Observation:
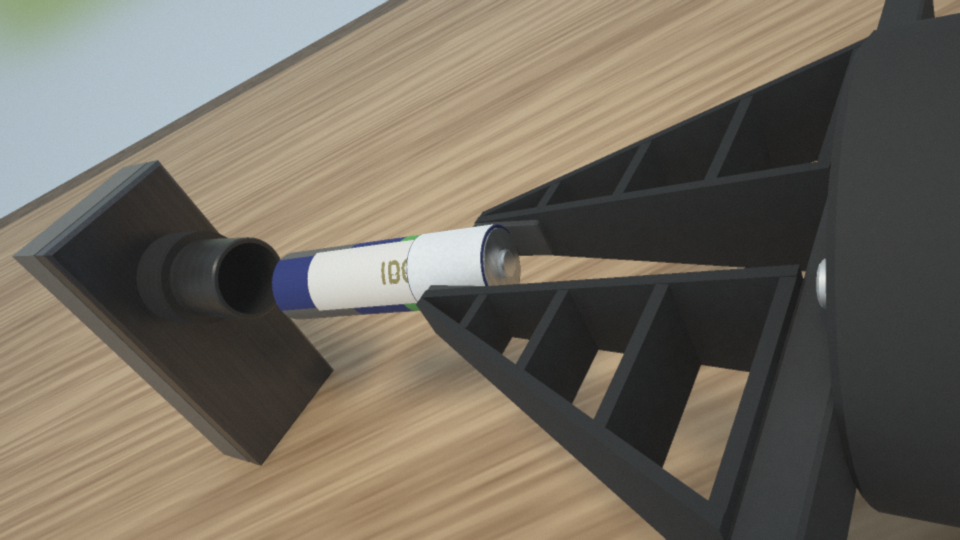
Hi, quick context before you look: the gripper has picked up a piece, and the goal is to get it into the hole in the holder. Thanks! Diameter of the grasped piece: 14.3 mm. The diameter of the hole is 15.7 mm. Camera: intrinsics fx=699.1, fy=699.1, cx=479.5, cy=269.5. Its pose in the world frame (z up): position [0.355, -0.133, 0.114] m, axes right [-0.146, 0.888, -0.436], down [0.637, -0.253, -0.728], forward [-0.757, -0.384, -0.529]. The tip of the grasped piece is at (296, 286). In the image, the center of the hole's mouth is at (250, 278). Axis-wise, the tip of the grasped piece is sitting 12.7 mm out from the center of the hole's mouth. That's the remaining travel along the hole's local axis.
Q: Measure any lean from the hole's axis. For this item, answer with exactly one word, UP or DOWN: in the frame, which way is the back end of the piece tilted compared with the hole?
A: UP
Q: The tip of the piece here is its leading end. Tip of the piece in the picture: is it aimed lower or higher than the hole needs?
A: lower
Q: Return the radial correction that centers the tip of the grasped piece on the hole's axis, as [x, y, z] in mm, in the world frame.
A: [1.0, -0.4, 3.1]
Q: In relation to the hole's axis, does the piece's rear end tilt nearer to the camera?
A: No
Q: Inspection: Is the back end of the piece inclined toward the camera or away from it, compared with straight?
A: The back end is inclined 8.6° away from the camera.
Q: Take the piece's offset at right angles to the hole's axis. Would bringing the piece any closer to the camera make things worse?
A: No
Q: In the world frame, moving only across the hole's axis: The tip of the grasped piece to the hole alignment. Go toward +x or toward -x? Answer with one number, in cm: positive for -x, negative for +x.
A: -0.10
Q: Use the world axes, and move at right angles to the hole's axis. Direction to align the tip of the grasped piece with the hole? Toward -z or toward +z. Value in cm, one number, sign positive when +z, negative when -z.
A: 0.31
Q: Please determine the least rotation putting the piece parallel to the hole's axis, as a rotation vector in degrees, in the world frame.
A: [2, -1, -10]
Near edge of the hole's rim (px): (217, 277)
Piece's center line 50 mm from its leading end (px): (502, 264)
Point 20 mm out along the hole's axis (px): (306, 279)
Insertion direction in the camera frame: [-0.77, 0.00, 0.64]
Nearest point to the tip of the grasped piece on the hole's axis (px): (285, 278)
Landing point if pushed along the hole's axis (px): (262, 285)
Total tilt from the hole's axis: 10.1°
